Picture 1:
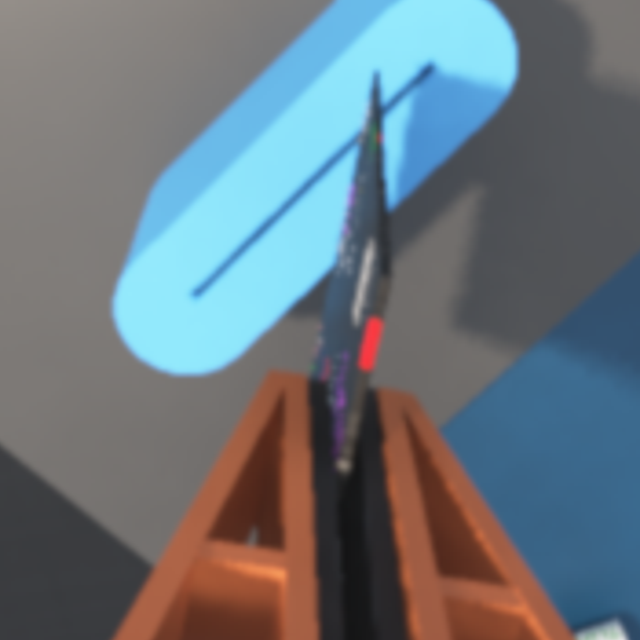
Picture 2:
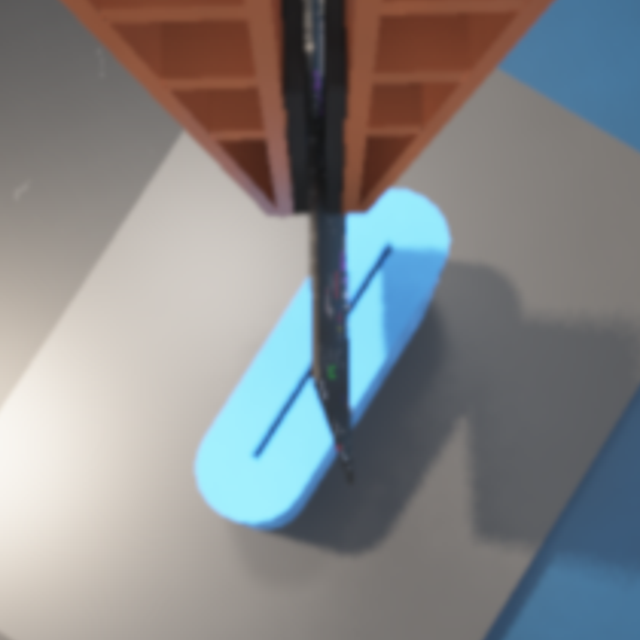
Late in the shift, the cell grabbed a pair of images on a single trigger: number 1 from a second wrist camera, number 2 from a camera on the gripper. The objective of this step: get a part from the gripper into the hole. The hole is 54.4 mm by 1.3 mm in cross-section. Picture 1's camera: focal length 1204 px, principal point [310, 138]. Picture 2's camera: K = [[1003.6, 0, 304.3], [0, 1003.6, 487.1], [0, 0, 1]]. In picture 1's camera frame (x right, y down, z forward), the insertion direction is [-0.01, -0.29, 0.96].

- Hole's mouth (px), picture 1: [311, 185]
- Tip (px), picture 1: [339, 249]
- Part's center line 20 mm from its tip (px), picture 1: [336, 297]
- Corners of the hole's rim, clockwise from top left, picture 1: [195, 291], [427, 66], [433, 72], [201, 297]
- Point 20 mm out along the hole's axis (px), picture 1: [312, 231]
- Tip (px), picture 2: [347, 348]
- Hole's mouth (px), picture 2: [323, 350]
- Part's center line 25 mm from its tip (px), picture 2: [340, 310]
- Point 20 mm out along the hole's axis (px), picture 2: [323, 328]
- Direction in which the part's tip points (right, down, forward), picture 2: [0.09, 0.13, 0.99]
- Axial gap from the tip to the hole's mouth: 16.7 mm
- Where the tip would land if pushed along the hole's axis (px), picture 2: [345, 364]
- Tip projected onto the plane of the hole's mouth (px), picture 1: [336, 209]
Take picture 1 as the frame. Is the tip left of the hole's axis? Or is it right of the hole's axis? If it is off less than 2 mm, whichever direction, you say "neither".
Right
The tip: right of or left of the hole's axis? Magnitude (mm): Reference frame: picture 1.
3.7 mm right
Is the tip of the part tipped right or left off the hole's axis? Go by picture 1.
Right
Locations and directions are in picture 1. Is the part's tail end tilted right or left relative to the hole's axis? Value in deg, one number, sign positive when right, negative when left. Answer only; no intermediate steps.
-3
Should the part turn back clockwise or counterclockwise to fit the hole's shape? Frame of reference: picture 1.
clockwise
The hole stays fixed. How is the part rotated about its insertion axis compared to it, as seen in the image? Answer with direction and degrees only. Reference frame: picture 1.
counterclockwise 33 degrees
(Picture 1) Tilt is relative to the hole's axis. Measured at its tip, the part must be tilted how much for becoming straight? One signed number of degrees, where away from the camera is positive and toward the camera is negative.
-4°
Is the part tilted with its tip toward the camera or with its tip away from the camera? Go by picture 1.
It's tilted 4° with its tip away from the camera.
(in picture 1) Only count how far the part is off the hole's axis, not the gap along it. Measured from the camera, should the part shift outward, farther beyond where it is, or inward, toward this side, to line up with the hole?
Inward
